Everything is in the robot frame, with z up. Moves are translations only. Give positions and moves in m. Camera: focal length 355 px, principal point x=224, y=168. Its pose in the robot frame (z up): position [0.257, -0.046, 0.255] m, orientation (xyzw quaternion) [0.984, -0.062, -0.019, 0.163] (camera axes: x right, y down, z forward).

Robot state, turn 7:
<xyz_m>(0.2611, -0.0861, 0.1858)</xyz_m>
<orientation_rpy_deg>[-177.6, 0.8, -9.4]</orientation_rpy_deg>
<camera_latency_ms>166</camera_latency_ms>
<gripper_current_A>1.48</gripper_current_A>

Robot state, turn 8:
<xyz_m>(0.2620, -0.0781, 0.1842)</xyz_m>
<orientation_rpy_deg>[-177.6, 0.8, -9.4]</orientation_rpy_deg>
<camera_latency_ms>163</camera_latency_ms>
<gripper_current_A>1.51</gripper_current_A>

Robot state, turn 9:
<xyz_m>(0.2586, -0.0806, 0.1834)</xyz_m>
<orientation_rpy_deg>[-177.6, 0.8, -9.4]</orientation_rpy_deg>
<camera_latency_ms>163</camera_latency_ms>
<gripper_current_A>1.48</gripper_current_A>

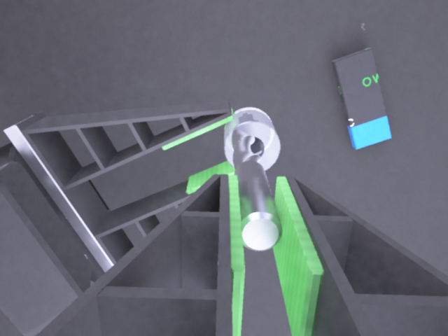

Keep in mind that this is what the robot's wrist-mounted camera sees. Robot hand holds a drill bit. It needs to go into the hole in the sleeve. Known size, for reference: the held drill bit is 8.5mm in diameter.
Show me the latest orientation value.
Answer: [-177.6, 0.8, -9.4]

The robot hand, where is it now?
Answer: (0.2586, -0.0806, 0.1834)
